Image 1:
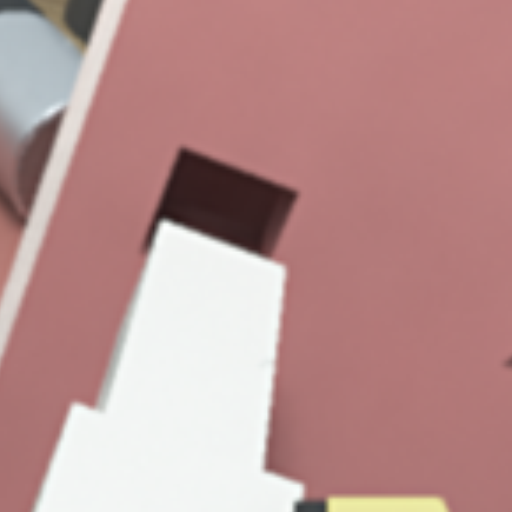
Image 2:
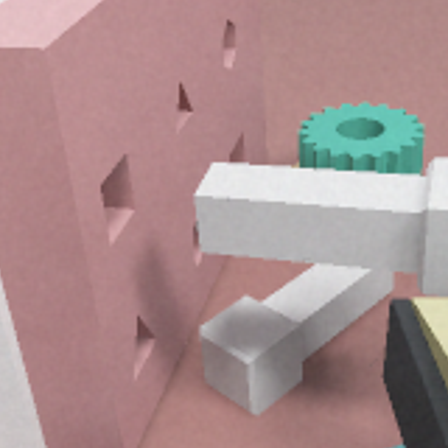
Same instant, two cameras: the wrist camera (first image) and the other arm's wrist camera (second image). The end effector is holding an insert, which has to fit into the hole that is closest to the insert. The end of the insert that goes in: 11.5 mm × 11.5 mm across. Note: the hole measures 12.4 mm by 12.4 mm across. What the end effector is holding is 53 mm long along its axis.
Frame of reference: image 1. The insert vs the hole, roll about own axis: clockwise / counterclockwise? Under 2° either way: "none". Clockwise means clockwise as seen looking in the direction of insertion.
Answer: none
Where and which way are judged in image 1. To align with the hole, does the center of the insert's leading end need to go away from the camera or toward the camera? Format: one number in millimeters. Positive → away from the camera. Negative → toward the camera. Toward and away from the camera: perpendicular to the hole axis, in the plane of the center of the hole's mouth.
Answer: -0.2
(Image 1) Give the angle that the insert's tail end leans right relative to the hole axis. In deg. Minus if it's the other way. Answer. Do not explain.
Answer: 0.1
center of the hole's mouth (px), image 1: [218, 223]
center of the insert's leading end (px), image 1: [201, 298]
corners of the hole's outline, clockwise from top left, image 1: [180, 145], [299, 191], [254, 297], [138, 254]
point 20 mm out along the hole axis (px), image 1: [198, 313]
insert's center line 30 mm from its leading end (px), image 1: [162, 478]
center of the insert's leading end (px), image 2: [206, 206]
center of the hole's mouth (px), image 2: [118, 198]
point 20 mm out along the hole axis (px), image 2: [224, 207]
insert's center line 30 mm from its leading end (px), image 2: [380, 220]
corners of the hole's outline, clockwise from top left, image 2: [126, 152], [135, 209], [110, 245], [100, 186]
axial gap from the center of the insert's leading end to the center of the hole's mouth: 16.7 mm
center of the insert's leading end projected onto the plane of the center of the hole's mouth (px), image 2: [118, 199]
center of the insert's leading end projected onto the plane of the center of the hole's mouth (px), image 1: [217, 225]
